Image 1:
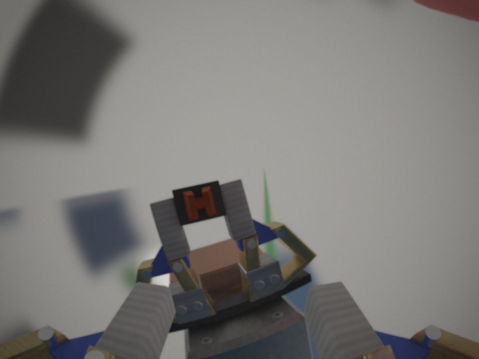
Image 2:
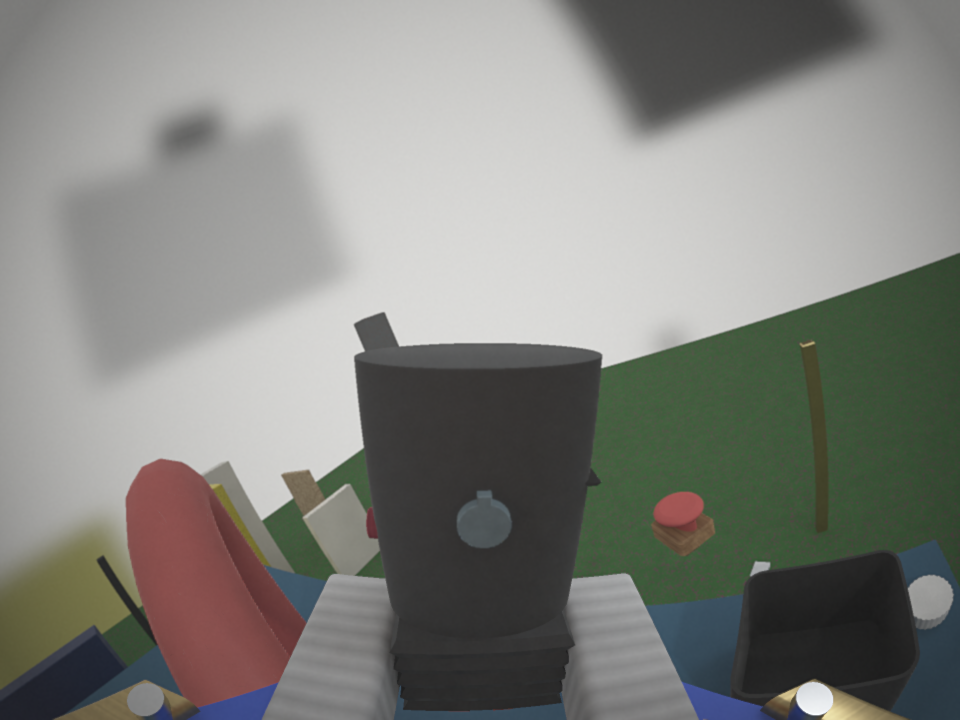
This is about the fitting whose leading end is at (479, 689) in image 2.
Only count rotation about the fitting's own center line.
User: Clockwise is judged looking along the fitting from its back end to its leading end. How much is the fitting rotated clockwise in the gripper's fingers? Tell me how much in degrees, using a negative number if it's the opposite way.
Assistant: -3
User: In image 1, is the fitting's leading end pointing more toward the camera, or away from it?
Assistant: toward
